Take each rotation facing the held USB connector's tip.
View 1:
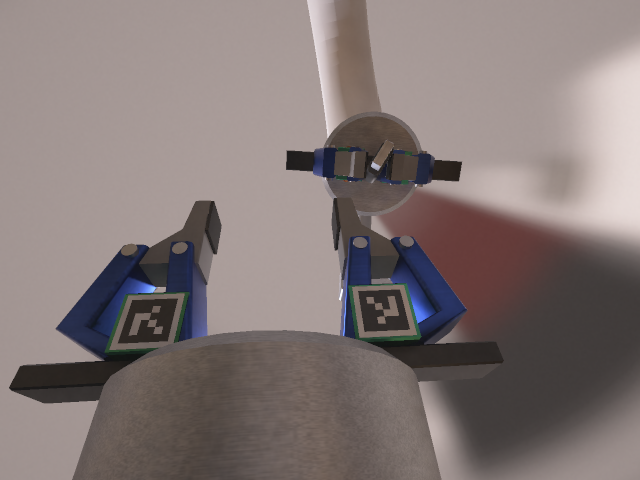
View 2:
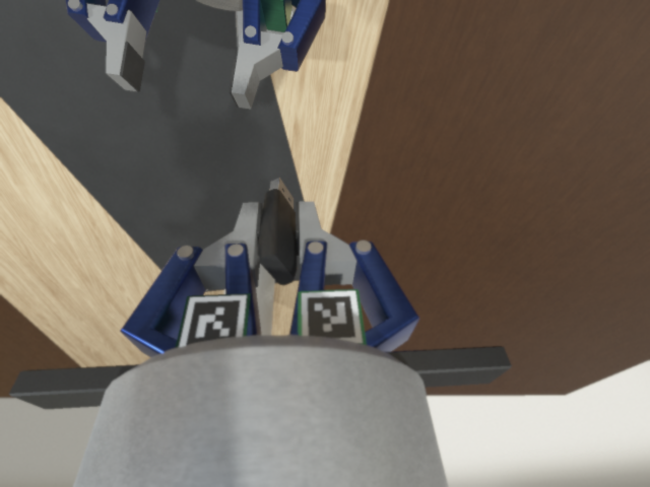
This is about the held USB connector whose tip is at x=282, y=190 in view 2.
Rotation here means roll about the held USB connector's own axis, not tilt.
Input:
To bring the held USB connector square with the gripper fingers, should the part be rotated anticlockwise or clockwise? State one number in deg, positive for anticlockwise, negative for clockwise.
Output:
27
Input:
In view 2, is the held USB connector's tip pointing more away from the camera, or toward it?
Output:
away
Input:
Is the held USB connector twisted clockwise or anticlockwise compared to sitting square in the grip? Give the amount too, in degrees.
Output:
clockwise, 27 degrees
